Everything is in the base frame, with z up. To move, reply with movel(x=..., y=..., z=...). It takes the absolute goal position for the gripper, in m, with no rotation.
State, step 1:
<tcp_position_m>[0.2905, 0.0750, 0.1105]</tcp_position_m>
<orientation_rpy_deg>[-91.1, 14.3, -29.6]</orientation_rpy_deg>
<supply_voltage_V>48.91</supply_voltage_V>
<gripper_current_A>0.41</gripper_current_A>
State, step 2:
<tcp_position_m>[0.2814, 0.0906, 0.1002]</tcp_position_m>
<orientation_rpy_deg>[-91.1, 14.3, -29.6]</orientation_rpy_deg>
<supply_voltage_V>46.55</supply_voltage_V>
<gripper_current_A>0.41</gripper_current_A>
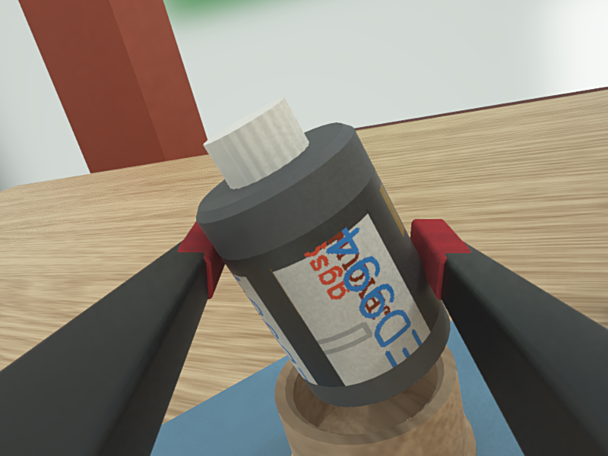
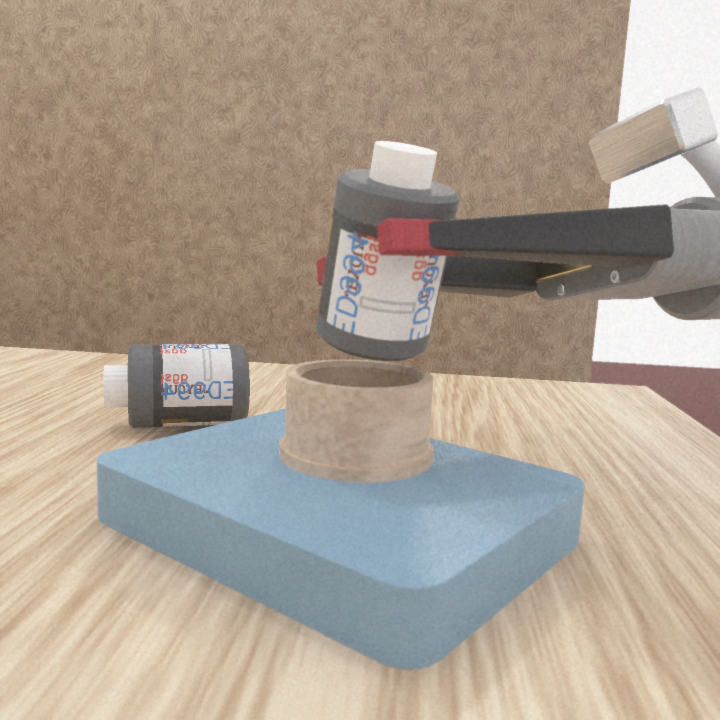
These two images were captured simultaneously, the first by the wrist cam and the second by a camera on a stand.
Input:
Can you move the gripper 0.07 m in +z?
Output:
movel(x=0.2814, y=0.0906, z=0.1702)
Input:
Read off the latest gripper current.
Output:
0.41 A
